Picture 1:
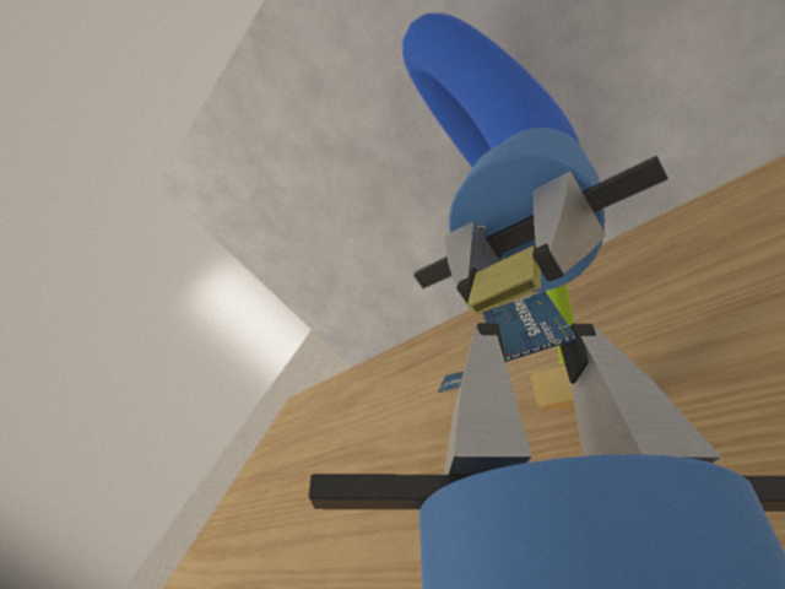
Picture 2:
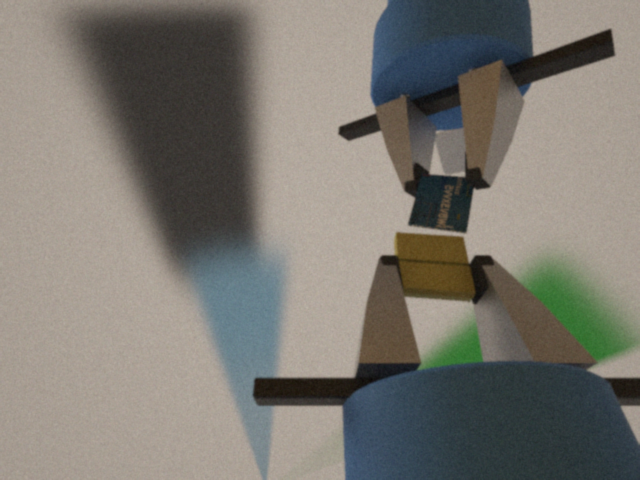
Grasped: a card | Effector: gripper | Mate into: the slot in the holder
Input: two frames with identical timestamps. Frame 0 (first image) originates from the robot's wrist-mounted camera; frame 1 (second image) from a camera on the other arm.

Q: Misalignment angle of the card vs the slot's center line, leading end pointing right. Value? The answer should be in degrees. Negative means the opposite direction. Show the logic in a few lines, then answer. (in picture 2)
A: Leading end at (436, 228)
30 mm back along its center line: (447, 179)
If it were straight, that would be at (428, 179)
The difference has a component of 18.2 px right
At about 2.24 px/mm, that's 18.2 / 2.24 = 8.1 mm
Its rear end leans asin(8.1 / 30) = 16° that way, so its leading end points left
Final answer: -16
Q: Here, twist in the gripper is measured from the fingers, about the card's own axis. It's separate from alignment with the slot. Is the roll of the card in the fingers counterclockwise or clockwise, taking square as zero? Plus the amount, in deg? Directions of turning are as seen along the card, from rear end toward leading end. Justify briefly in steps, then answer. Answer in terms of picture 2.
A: Across its leading end, its midline runs from (408, 224) to (466, 232)
Square in the fingers, that would run from (410, 231) to (465, 224)
So it's rolled about 23° counterclockwise
Final answer: counterclockwise, 23°
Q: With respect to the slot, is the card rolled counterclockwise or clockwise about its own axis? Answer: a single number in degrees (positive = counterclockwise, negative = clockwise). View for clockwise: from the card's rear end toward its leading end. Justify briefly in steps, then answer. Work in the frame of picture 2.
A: Across its leading end, its midline runs from (408, 224) to (466, 232)
Matched to the slot, that would run from (408, 220) to (465, 236)
So it's rolled about 13° clockwise
Final answer: -13
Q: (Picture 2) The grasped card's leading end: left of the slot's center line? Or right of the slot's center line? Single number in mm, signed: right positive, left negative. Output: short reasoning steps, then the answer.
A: Leading end at (436, 228), slot at (427, 238)
Gap along the axis ≈ 3.4 mm
Pushed straight in, it lands at (437, 234)
Its miss has a component of 10.0 px right
Scale that way ≈ 2.49 px/mm
Offset = 10.0 / 2.49 = 4.0 mm
Final answer: 4.0
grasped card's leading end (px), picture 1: (513, 303)
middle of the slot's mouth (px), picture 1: (502, 296)
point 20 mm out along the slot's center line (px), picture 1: (498, 326)
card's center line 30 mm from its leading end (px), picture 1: (534, 346)
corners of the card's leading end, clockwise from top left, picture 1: (482, 311), (545, 290), (546, 295), (483, 316)
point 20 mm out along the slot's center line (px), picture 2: (423, 203)
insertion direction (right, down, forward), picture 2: [-0.09, 0.77, -0.63]
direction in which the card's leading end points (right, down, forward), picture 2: [-0.35, 0.76, -0.55]
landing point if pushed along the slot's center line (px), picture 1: (514, 298)
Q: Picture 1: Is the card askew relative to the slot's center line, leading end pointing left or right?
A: left
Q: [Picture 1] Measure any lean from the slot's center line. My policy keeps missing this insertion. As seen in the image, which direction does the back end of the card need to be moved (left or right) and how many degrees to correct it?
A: Left, 14 degrees
